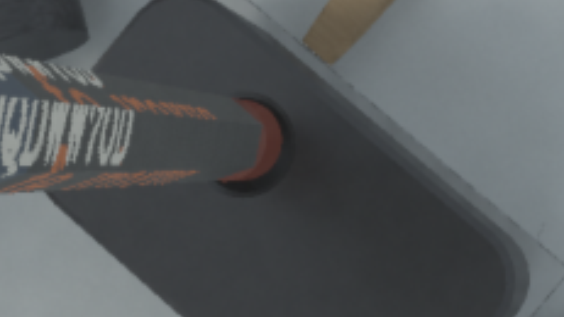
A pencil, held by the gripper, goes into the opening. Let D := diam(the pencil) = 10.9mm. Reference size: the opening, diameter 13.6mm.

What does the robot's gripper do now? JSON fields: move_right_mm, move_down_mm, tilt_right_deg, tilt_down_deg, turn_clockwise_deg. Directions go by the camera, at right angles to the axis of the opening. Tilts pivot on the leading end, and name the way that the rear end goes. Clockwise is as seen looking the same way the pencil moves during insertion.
{"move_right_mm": -2.1, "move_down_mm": -0.1, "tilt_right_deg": -3, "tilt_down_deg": -4, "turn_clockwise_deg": 0}

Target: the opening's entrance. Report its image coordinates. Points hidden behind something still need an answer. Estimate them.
(243, 144)

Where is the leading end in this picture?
(243, 140)

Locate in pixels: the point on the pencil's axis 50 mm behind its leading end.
(148, 134)

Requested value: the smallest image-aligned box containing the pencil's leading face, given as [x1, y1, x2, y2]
[212, 108, 275, 172]

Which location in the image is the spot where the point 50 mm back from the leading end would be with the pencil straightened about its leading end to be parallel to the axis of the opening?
(128, 104)

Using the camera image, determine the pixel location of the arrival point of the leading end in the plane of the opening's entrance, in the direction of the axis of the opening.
(258, 144)
